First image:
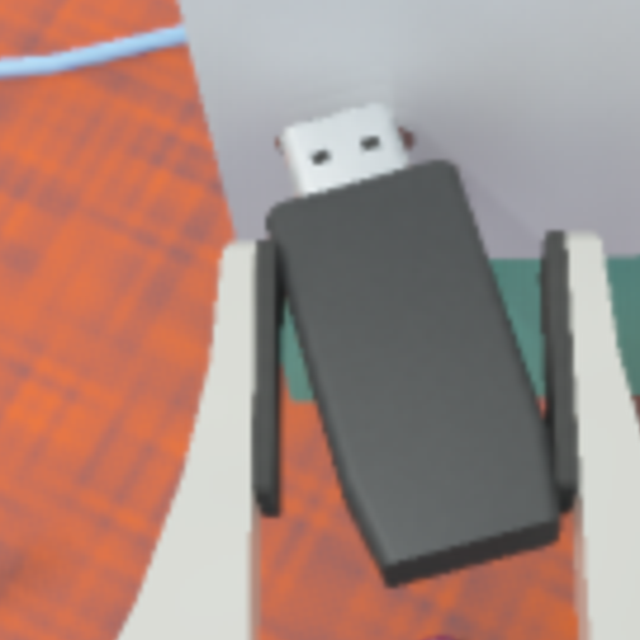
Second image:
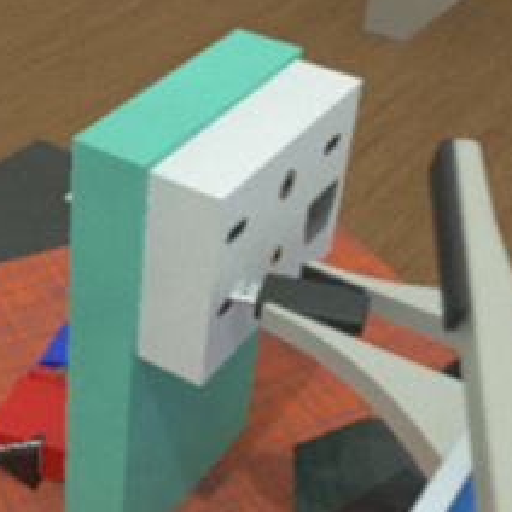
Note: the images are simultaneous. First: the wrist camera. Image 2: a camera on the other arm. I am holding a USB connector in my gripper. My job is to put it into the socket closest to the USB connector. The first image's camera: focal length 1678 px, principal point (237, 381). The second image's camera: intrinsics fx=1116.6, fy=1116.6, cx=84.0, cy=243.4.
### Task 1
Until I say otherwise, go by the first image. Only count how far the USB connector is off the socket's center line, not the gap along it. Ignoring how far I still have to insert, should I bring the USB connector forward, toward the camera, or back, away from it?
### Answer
I should bring it back.

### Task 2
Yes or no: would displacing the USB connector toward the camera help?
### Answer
No

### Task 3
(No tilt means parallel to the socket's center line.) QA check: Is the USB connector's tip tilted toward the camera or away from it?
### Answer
The tip is tilted 4° away from the camera.

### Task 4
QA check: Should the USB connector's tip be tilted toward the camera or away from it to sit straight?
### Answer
The tip should be tilted 4° toward the camera.

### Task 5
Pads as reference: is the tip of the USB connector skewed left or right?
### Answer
left

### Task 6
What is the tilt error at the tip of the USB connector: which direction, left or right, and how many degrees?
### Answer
Left, 15°

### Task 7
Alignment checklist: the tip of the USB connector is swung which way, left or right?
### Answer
left

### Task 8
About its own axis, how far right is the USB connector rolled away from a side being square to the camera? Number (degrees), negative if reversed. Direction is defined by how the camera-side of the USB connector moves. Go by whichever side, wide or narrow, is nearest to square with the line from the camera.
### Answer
+5

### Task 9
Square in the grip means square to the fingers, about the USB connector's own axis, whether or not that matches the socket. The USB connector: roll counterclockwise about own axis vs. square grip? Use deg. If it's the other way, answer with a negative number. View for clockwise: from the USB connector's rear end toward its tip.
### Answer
+2

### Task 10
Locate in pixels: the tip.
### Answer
(334, 121)

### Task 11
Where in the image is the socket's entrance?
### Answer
(345, 141)

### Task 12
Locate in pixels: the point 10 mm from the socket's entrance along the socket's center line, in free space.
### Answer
(345, 261)

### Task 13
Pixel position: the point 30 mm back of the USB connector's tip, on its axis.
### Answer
(453, 496)

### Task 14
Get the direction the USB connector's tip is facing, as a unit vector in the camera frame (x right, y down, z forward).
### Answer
[-0.23, -0.88, 0.42]

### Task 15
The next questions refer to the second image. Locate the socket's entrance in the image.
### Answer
(227, 304)

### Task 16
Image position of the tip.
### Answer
(233, 289)

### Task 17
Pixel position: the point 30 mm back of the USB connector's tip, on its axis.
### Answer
(349, 313)

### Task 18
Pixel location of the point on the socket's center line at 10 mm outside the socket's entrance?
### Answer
(260, 318)

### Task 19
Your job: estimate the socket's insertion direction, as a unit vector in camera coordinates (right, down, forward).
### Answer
[-0.81, -0.35, 0.47]

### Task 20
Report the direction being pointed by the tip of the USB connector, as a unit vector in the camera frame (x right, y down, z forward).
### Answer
[-0.93, -0.18, 0.31]

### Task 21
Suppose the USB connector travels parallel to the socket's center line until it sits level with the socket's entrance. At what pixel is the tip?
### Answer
(228, 287)

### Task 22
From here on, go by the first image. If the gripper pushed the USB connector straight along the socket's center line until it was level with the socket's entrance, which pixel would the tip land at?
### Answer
(334, 103)

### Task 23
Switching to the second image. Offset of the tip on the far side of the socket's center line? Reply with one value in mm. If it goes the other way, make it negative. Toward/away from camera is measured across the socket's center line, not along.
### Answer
-4.1

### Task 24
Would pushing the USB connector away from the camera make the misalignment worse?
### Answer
No
